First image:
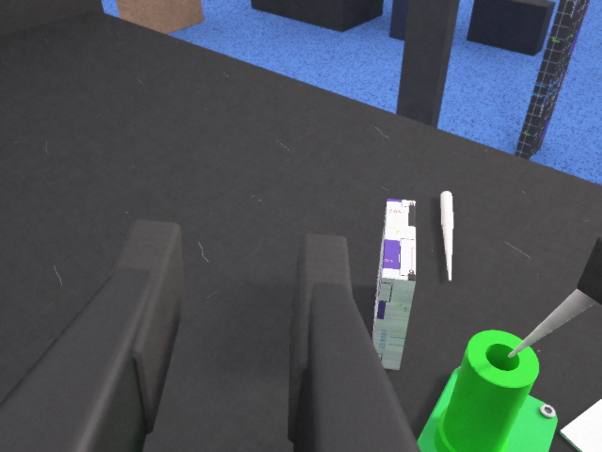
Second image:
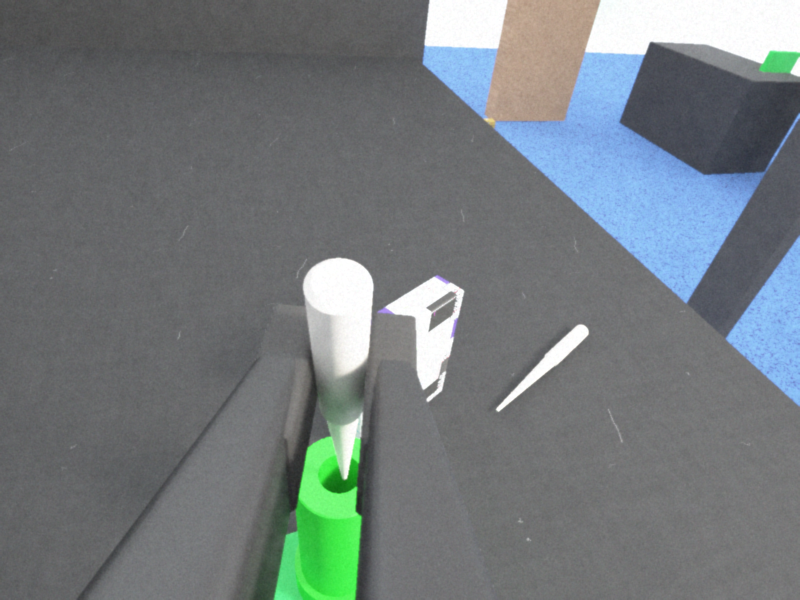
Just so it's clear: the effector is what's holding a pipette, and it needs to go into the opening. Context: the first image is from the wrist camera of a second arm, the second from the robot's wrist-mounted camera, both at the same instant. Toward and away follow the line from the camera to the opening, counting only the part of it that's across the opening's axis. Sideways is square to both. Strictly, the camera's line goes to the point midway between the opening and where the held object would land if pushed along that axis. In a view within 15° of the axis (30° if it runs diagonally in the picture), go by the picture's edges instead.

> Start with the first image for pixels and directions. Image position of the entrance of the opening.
(502, 356)
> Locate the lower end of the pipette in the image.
(509, 356)
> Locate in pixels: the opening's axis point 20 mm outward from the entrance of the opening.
(516, 321)
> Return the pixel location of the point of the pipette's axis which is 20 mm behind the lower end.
(538, 333)
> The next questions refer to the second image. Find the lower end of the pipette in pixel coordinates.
(344, 476)
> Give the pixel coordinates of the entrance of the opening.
(340, 473)
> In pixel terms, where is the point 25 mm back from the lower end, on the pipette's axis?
(343, 450)
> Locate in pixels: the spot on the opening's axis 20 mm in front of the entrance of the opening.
(341, 430)
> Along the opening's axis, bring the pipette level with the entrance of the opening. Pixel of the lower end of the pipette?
(344, 479)
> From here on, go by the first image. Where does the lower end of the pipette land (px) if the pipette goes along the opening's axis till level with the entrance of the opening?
(508, 358)
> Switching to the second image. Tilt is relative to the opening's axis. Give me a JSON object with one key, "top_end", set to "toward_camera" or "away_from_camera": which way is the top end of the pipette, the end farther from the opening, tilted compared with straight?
{"top_end": "toward_camera"}
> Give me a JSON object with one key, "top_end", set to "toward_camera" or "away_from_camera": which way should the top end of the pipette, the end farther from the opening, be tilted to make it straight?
{"top_end": "away_from_camera"}
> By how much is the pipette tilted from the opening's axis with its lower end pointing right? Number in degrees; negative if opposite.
1
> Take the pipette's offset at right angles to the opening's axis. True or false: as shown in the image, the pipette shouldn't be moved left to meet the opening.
False
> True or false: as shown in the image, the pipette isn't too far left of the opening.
True
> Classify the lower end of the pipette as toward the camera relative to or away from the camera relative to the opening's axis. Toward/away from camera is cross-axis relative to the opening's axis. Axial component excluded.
Toward
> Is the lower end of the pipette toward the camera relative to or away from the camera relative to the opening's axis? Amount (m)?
Toward, 0.0019 m
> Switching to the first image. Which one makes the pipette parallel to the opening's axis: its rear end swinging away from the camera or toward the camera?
Away
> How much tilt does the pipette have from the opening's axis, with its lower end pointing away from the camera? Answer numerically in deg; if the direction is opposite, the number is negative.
7
